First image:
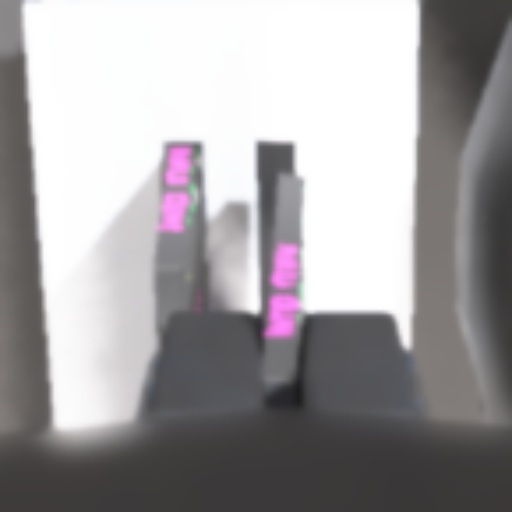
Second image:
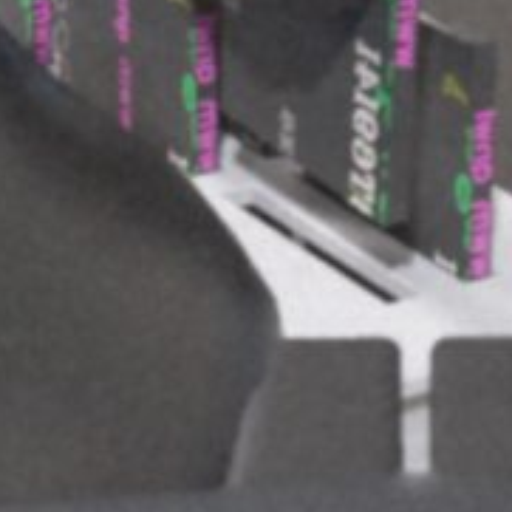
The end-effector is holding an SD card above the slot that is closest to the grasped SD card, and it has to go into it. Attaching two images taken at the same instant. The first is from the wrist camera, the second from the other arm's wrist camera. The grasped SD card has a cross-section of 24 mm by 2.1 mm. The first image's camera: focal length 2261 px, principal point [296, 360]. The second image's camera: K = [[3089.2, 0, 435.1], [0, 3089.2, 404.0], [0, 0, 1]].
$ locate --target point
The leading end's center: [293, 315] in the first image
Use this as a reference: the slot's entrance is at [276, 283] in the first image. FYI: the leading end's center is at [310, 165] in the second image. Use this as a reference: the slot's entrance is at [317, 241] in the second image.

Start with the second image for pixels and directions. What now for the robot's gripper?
Swing the SD card's rear end 2° left, pivoting on its leading end. Shift the SD card 1 mm right and 2 mm away from the camera. Then guide it straight in.
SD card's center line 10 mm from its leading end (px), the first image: [289, 377]
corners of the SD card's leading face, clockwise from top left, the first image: [279, 172], [307, 173], [306, 449], [280, 449]
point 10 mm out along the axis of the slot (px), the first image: [275, 346]
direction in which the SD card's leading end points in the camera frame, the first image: [0.03, -0.48, 0.88]
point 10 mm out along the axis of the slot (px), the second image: [317, 124]
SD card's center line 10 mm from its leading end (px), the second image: [315, 44]
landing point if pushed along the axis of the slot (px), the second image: [310, 250]
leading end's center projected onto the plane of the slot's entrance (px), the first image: [293, 270]
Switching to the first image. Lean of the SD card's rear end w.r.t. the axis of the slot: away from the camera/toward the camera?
toward
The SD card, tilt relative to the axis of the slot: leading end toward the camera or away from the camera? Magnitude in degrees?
away, 3°
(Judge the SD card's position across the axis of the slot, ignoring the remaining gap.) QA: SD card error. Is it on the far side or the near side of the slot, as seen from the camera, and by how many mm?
Near side, 1 mm
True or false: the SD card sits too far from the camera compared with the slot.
False
